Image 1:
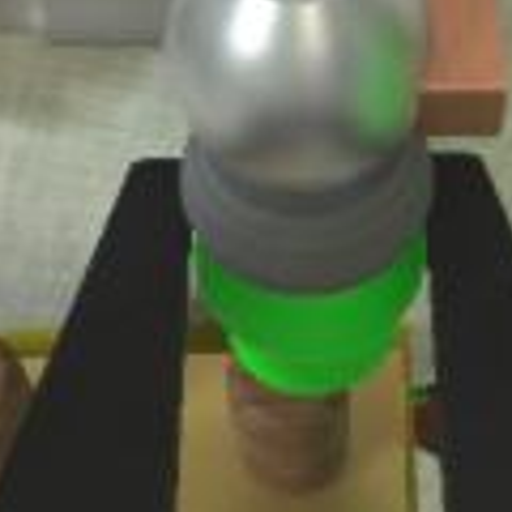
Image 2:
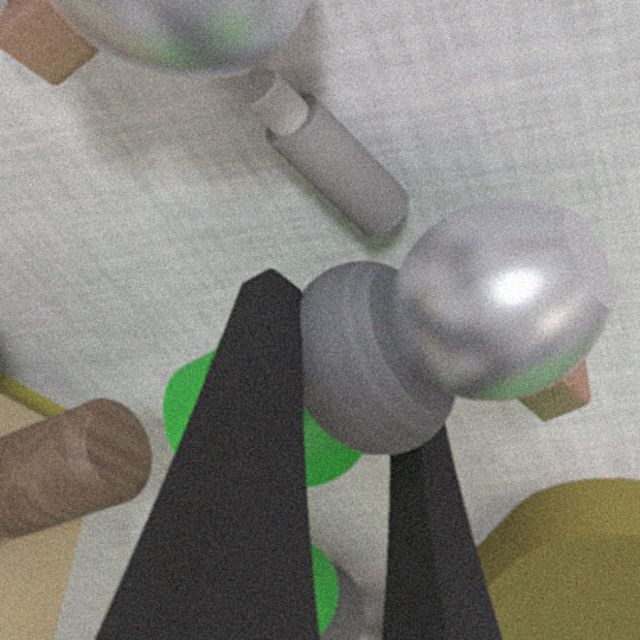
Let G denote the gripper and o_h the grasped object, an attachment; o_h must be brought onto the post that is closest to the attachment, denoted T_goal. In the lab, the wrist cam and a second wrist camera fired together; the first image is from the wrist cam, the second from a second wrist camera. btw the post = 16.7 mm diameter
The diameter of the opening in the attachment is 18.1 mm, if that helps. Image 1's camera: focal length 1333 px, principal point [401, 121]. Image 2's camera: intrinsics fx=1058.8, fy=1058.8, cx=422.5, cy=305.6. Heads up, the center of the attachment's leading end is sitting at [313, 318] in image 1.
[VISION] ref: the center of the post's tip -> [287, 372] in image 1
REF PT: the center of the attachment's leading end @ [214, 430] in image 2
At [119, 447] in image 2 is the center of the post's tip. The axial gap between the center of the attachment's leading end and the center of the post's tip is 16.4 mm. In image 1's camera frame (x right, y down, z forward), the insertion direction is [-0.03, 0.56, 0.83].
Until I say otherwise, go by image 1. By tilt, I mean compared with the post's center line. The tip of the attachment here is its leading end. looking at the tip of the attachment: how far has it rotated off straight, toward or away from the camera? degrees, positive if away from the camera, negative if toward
-5°
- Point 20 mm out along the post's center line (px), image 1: [281, 306]
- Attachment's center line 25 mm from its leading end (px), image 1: [308, 201]
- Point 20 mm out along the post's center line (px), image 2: [213, 412]
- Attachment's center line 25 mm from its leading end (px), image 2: [347, 369]
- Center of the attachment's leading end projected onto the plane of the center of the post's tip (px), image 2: [138, 457]
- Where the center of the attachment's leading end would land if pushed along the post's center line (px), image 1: [316, 371]
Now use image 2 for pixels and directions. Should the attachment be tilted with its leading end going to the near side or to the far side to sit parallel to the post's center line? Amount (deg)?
3° to the far side
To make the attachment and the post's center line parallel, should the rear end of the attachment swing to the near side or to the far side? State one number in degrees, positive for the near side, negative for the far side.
3
